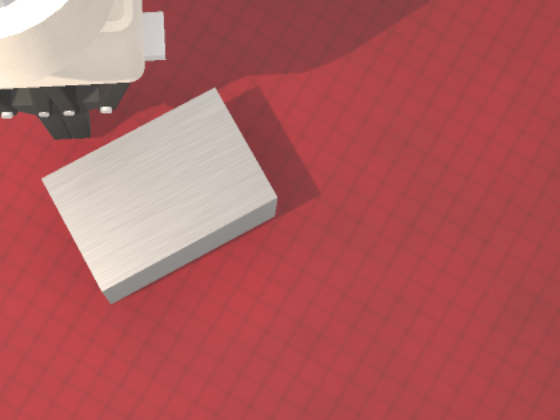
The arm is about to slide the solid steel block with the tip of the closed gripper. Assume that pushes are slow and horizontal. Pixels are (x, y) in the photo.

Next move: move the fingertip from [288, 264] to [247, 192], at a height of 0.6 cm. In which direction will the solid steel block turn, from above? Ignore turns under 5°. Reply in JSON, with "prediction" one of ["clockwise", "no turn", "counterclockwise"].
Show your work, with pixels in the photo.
In the photo, it goes mostly up.
The center of mass is at [161, 198]. Projected to the push's height, it's at [163, 204].
The push's line passes right of the center of mass.
Pushing up, right of the center of mass, turns it counterclockwise.
Answer: {"prediction": "counterclockwise"}
